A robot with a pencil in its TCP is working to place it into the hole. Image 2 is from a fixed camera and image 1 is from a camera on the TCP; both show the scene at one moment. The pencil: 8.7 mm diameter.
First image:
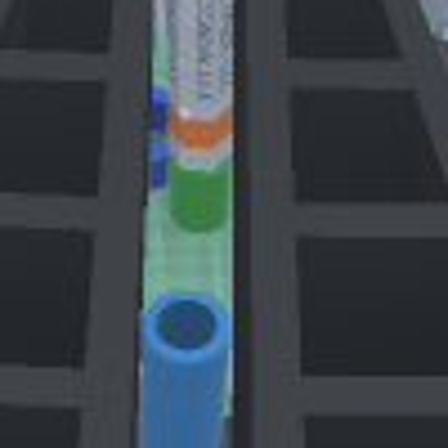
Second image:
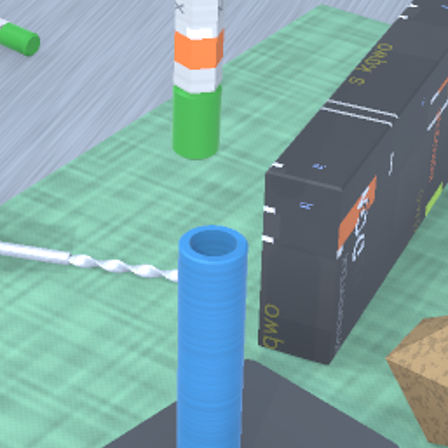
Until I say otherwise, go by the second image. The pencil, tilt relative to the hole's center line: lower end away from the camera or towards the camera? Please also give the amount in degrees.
Away, 1.9°
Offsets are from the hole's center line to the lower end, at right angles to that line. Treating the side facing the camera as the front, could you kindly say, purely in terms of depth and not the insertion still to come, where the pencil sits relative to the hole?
In front of it
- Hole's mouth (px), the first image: (186, 324)
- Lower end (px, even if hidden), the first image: (199, 213)
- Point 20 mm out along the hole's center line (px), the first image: (191, 246)
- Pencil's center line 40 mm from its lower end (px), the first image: (200, 16)
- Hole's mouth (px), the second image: (213, 242)
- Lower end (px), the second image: (195, 150)
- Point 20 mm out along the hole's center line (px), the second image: (215, 151)
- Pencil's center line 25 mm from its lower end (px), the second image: (199, 26)
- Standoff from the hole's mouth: 21.8 mm
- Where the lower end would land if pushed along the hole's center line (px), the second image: (194, 250)
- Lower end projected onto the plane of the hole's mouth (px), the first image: (194, 300)
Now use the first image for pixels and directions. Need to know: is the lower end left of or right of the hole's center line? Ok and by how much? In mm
Right, 0.9 mm
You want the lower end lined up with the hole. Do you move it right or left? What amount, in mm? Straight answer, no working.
Left, 0.9 mm
